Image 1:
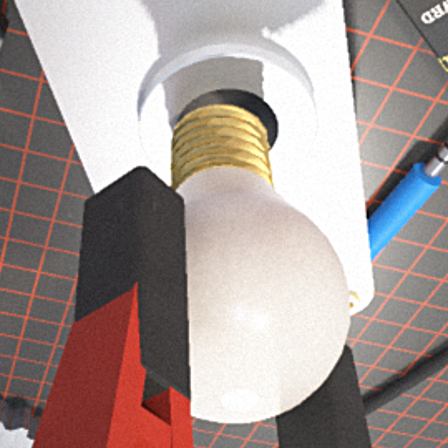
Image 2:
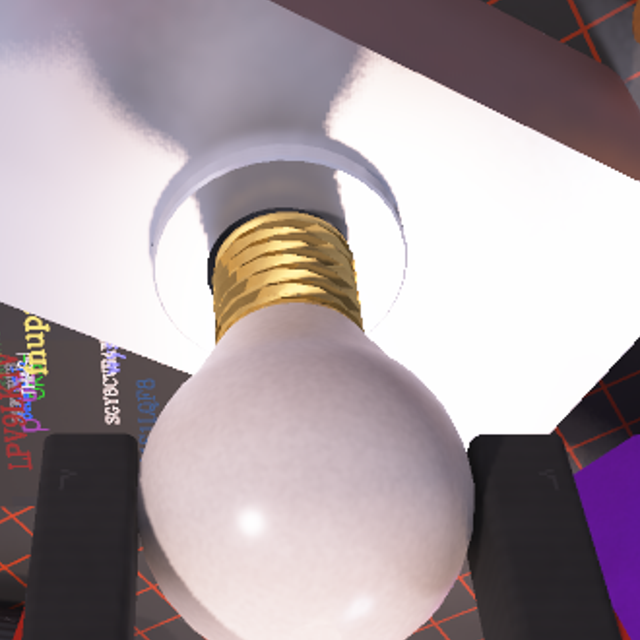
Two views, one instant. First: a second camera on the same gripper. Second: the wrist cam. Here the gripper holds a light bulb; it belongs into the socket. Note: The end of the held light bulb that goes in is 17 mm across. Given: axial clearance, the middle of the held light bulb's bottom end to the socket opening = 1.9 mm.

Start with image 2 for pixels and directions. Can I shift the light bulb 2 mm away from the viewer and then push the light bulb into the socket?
Not yet. Swing the light bulb's tail end 3° toward the viewer, pivoting on its leading end. Then make that move, and guide it straight in.
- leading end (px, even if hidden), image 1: (218, 142)
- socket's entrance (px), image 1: (227, 131)
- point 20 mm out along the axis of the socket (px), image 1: (229, 212)
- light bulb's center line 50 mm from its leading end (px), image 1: (238, 381)
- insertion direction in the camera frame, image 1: [0.04, -0.73, 0.68]
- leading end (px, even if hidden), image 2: (283, 267)
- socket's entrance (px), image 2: (279, 270)
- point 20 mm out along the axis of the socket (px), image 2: (289, 377)
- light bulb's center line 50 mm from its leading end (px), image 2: (312, 612)
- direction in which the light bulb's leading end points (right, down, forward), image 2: [0.00, -0.71, 0.71]
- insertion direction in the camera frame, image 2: [0.00, -0.67, 0.74]
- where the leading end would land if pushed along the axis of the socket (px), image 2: (282, 258)
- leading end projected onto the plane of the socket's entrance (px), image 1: (218, 135)

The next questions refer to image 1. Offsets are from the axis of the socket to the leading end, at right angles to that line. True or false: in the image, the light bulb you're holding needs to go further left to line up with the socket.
False

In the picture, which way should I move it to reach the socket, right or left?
right

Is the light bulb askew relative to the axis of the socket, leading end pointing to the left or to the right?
left
